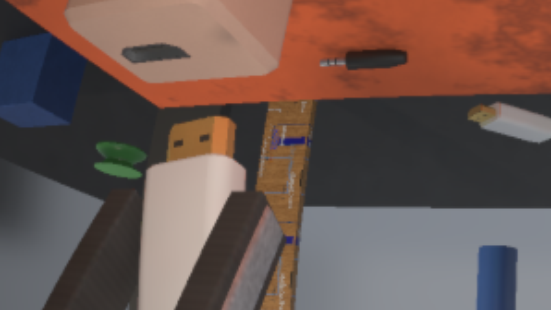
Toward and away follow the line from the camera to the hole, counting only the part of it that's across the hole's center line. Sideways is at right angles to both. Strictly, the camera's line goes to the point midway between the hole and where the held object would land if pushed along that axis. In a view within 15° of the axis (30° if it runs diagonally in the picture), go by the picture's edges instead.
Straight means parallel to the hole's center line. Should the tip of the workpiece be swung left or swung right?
It should be swung right.
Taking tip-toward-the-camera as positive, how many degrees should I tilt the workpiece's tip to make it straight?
9 degrees
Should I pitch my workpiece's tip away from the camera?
No.
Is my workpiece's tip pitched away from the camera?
Yes.
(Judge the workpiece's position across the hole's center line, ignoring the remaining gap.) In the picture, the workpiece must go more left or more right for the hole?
More left
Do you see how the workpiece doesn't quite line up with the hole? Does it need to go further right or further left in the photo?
It needs to go further left.
